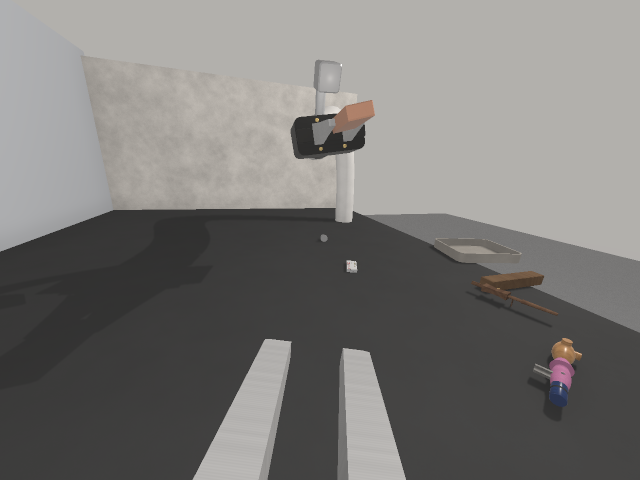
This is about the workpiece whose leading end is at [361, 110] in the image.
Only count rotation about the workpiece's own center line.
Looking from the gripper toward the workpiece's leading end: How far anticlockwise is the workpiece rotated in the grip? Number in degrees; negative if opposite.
-6

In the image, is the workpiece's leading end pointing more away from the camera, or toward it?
Toward

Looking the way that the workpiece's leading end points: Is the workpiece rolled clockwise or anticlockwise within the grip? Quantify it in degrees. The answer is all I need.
Clockwise, 6 degrees
